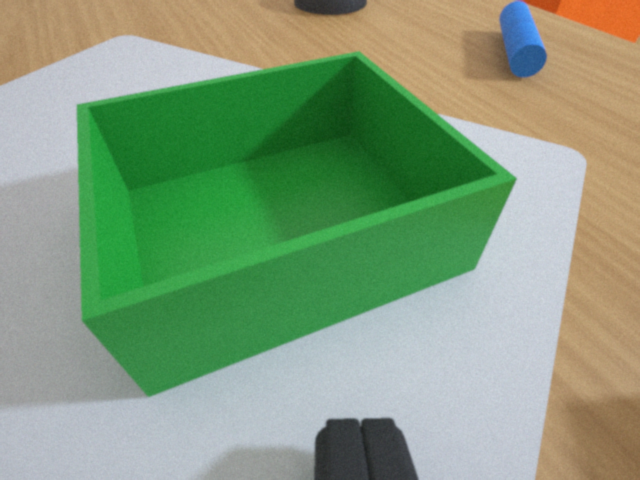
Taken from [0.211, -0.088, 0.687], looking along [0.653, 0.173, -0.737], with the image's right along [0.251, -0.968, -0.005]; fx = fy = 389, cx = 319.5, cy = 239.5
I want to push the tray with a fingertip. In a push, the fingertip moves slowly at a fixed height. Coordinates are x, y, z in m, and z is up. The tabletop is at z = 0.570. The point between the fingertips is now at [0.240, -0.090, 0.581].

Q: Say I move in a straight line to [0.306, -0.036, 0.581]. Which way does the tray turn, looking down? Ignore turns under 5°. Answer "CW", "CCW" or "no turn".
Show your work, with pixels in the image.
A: The push goes from [359, 444] to [251, 225].
In the image, it goes mostly up.
The center of mass is at [277, 199]. Projected to the push's height, it's at [278, 209].
The push's line passes left of the center of mass.
Pushing up, left of the center of mass, turns it clockwise.
Answer: CW
